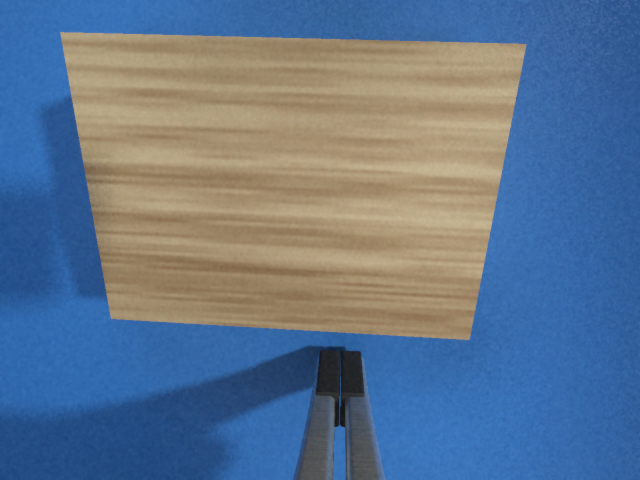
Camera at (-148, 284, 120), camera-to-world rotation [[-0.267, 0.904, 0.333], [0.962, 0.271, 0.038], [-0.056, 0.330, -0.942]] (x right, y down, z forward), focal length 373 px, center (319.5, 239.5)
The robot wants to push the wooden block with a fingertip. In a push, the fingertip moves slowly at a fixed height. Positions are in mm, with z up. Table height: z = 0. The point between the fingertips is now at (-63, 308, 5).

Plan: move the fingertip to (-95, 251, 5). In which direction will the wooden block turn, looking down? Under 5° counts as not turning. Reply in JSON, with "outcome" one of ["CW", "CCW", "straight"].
{"outcome": "CW"}

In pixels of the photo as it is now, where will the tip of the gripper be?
(203, 245)
